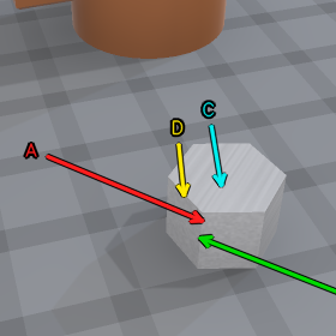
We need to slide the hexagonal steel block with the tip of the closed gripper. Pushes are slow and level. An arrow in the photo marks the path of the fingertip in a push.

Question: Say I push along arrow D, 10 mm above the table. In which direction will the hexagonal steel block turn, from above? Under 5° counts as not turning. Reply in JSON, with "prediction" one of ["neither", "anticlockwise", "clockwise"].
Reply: {"prediction": "anticlockwise"}
